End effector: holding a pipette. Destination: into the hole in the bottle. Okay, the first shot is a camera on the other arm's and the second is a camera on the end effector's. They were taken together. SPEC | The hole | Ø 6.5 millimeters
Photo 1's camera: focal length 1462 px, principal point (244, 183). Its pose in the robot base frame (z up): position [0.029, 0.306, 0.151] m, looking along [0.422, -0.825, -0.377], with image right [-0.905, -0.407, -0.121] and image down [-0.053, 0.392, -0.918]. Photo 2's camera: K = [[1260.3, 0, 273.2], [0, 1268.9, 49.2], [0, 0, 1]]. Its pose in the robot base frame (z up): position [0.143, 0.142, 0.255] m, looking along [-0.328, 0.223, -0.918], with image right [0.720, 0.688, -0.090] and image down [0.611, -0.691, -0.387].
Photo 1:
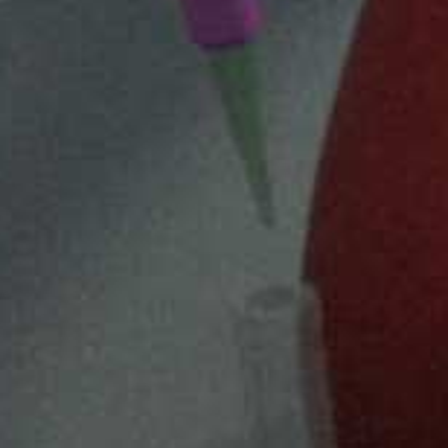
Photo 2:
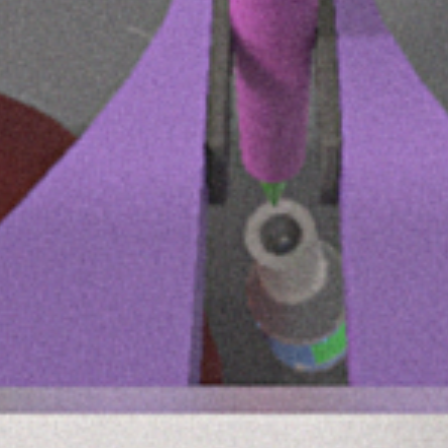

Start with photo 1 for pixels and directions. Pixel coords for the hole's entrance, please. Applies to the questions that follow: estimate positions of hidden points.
(273, 298)
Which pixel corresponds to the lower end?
(270, 227)
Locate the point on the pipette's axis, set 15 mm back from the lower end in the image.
(242, 108)
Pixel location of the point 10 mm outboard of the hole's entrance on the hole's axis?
(263, 222)
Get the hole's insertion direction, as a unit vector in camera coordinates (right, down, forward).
[0.12, 0.92, 0.38]
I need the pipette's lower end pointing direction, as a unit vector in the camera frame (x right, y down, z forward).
[0.21, 0.90, 0.38]
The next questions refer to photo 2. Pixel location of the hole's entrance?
(280, 234)
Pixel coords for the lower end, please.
(273, 203)
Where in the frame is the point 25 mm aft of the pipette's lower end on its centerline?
(273, 150)
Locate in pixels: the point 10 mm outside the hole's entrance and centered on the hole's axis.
(274, 216)
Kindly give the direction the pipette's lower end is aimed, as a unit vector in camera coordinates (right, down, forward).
[0.00, 0.37, 0.93]
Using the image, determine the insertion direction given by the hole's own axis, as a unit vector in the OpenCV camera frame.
[0.09, 0.39, 0.92]
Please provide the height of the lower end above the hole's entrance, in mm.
10
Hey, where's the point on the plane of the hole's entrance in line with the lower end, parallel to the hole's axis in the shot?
(279, 221)
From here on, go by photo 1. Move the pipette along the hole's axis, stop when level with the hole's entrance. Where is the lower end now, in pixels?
(279, 304)
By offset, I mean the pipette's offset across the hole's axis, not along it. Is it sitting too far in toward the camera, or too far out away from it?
Too far in toward the camera
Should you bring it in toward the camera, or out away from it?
Out away from it
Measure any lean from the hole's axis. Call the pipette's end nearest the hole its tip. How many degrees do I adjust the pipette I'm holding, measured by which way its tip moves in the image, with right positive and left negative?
-5°
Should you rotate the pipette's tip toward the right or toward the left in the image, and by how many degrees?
Toward the left, 5°
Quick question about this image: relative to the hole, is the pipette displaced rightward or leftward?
It's displaced rightward.
